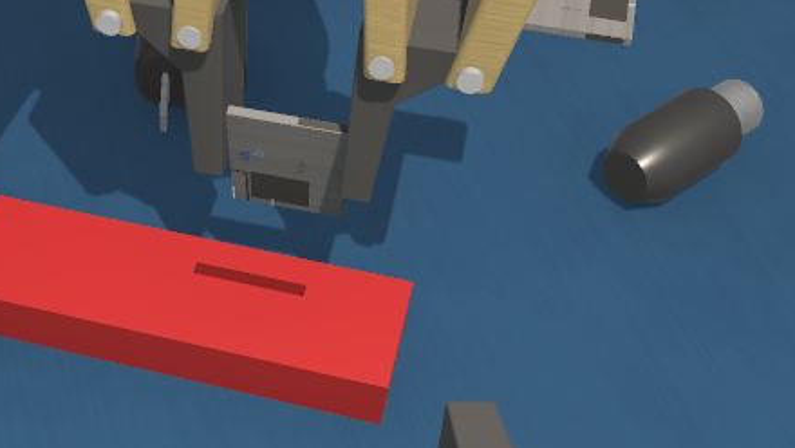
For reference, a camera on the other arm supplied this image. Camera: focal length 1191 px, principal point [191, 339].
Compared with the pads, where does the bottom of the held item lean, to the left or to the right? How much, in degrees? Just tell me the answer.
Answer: 0°
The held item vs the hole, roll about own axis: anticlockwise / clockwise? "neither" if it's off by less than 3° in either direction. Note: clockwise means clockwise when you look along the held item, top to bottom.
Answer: neither
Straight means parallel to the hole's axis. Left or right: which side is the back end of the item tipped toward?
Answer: Left
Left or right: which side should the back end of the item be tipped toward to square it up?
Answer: Right
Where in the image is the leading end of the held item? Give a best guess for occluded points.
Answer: [288, 203]
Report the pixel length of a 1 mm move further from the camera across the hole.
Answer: 3.5
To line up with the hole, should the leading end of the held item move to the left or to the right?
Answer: Left
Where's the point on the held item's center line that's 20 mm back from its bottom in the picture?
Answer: [288, 153]
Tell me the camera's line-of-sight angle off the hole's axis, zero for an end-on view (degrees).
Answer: 39
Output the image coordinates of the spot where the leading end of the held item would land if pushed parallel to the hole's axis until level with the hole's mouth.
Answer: [285, 246]
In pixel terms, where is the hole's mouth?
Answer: [249, 279]
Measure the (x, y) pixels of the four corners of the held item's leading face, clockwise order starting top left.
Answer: [235, 189], [343, 209], [342, 218], [233, 197]
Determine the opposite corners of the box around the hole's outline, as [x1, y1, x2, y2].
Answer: [193, 262, 306, 296]
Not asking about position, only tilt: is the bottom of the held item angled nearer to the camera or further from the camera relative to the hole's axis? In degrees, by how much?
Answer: 13° further
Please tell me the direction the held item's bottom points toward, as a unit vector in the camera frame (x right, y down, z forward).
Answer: [0.08, 0.40, 0.91]
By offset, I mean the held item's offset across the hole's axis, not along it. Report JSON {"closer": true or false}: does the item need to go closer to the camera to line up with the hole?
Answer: {"closer": true}
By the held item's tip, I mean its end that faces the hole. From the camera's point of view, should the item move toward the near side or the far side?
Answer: Toward the near side.
